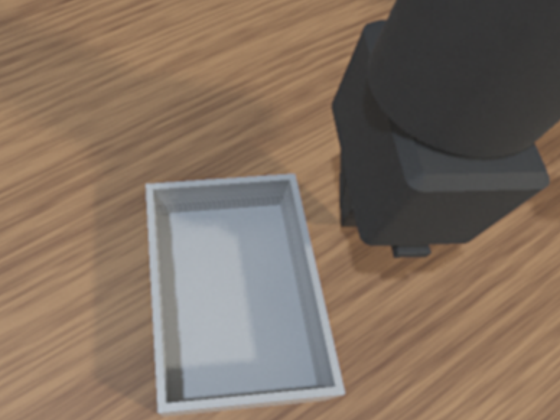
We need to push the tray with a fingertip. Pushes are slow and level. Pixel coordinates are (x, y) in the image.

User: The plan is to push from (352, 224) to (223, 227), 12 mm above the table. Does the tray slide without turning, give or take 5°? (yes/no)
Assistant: no
